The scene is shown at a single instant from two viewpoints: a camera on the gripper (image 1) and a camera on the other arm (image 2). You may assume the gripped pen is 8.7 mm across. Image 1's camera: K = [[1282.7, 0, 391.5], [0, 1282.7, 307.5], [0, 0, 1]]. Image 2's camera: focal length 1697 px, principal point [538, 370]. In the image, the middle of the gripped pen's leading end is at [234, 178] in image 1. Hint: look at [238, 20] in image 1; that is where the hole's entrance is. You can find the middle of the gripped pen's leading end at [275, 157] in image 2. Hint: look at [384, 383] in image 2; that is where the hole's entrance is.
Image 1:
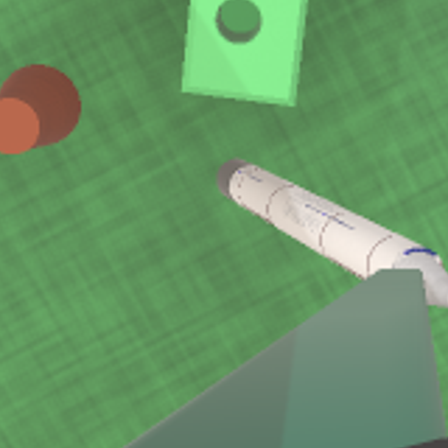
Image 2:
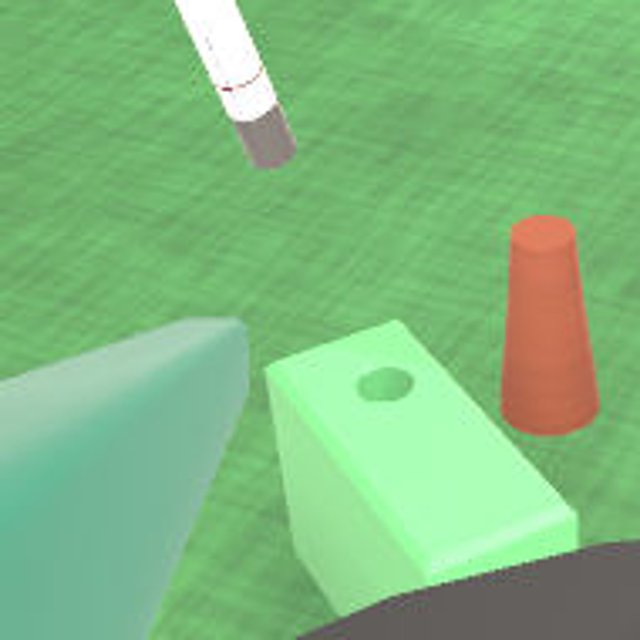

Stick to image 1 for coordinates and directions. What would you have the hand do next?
Tilt the gripped pen's tail end 15 degrees left, pivoting on its leading end. Move the gripped pen 1.6 mm right and 31.4 mm toward the top of the picture. Then push it straight in.

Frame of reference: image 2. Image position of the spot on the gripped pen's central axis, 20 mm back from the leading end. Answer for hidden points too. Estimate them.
[234, 67]

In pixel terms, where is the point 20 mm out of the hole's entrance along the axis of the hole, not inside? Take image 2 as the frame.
[373, 287]

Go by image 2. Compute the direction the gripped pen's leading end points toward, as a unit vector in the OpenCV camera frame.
[0.23, 0.66, 0.71]

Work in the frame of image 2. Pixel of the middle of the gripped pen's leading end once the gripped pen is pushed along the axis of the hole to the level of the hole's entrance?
[297, 303]

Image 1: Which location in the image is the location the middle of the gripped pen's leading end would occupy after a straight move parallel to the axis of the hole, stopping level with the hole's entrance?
[236, 156]

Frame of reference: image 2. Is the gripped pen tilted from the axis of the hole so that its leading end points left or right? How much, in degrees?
right, 13 degrees

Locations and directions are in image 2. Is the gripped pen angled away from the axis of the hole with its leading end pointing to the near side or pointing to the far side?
far side
